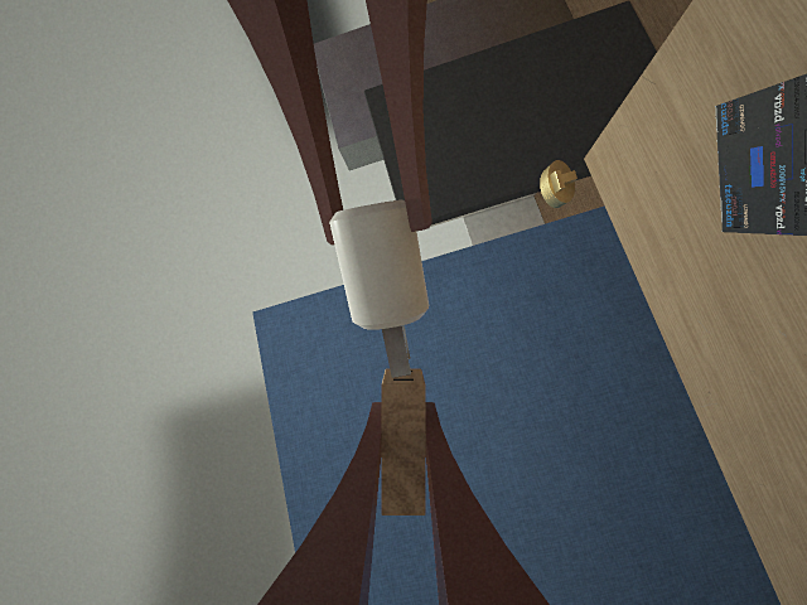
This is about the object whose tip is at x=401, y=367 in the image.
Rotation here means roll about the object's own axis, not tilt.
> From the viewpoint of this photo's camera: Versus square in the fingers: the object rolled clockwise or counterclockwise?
counterclockwise
